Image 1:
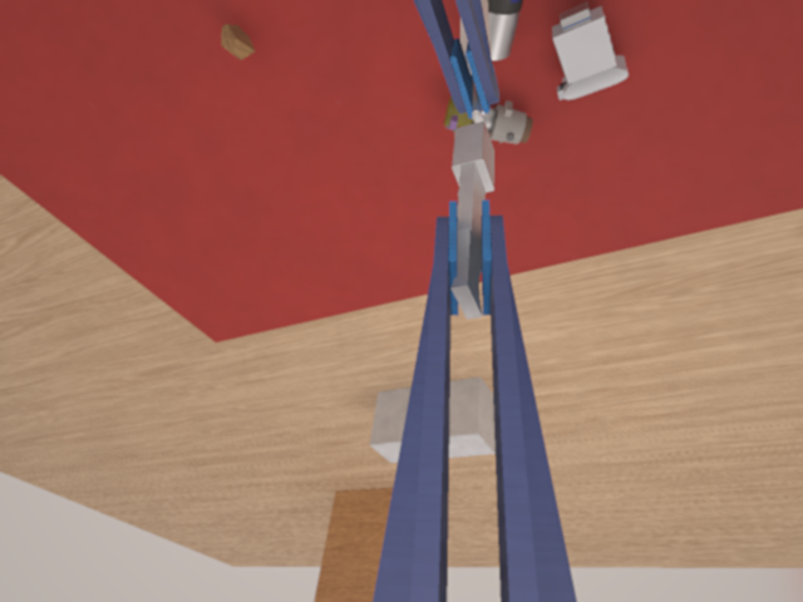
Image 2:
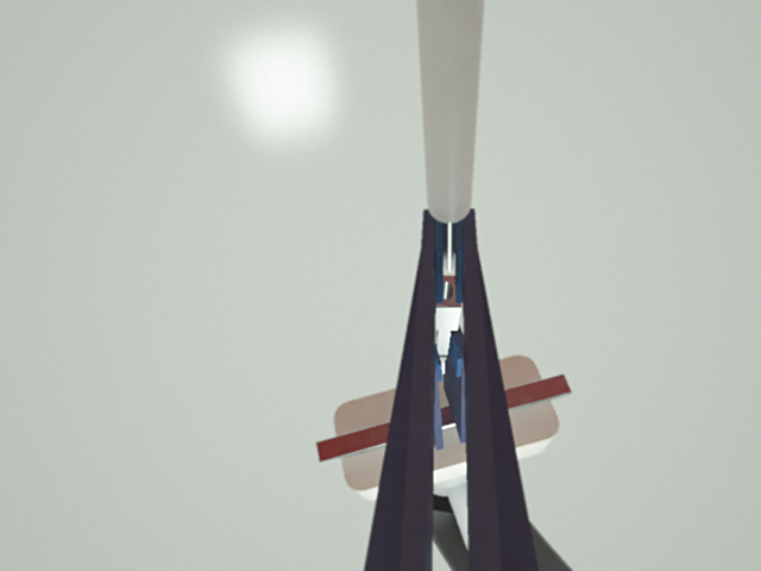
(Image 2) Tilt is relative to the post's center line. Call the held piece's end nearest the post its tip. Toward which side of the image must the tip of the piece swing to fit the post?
Left
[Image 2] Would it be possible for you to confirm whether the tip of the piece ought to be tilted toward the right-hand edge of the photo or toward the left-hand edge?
It ought to be tilted toward the left-hand edge.
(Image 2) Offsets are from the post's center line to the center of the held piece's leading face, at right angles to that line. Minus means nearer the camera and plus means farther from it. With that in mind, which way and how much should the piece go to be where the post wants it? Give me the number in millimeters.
+1.6 mm
